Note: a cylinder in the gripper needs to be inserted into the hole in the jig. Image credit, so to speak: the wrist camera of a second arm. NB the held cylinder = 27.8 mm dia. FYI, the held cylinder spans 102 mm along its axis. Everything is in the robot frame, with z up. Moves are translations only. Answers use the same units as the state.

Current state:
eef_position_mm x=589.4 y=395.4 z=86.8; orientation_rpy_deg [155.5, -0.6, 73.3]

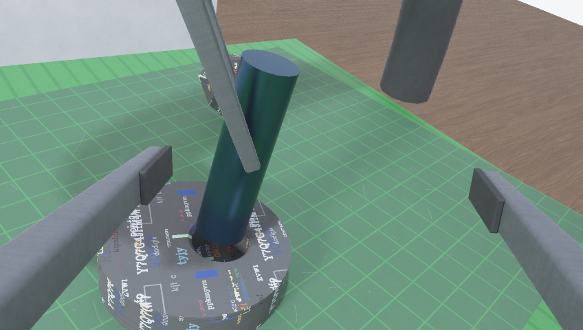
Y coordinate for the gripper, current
395.4

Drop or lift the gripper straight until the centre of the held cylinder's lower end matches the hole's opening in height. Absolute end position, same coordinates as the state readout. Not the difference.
x=589.4 y=395.4 z=79.2
